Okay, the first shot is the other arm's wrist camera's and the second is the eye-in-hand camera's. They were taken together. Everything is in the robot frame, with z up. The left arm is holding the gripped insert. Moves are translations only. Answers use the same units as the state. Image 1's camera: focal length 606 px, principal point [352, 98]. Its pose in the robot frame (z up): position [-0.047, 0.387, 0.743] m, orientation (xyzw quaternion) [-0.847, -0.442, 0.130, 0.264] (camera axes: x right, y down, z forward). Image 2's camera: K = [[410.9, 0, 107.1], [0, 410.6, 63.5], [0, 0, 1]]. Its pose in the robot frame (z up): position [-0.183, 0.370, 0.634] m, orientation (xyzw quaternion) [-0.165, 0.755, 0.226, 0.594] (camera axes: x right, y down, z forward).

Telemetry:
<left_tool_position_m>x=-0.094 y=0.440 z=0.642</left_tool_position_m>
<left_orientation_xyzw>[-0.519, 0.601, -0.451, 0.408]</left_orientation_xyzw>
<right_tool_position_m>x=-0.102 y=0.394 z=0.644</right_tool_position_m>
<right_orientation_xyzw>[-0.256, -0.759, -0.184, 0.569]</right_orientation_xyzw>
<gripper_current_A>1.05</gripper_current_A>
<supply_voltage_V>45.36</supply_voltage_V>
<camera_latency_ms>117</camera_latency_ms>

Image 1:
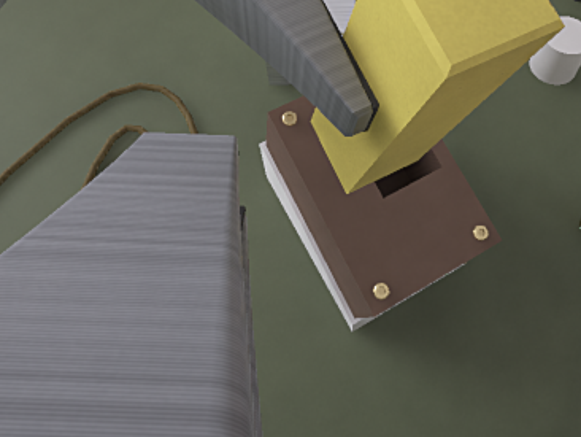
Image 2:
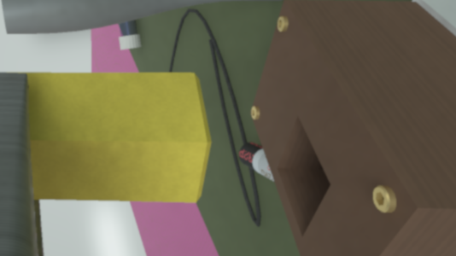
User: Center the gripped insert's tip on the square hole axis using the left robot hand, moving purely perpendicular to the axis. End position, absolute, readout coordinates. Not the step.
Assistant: x=-0.090 y=0.457 z=0.641
